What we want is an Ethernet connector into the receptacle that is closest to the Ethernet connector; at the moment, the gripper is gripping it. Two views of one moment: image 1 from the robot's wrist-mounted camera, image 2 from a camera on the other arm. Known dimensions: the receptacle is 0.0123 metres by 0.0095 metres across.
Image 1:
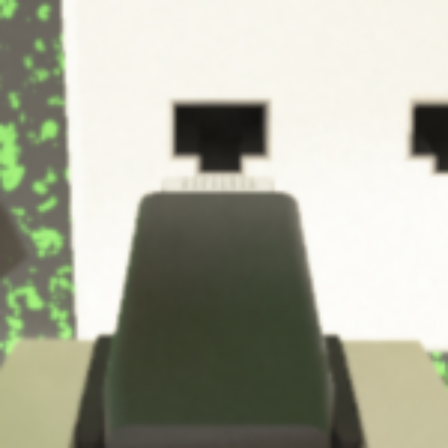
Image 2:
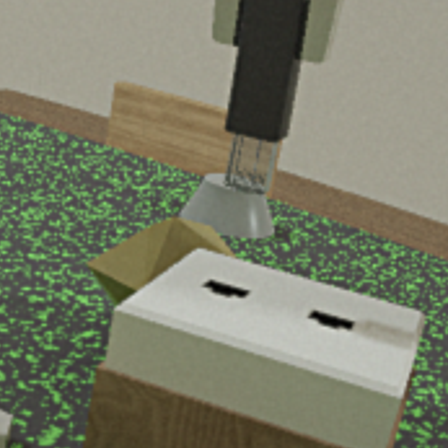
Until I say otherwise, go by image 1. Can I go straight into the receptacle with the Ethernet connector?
Yes. It's lined up and straight, so slide it straight in.
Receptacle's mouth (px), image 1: (220, 129)
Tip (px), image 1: (218, 204)
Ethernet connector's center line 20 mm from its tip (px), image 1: (218, 279)
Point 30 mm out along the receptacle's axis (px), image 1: (220, 208)
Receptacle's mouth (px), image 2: (226, 289)
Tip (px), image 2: (246, 188)
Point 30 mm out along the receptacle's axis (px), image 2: (247, 186)
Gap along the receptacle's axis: 29 mm
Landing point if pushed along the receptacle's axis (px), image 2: (226, 288)
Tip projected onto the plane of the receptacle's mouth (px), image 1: (218, 128)
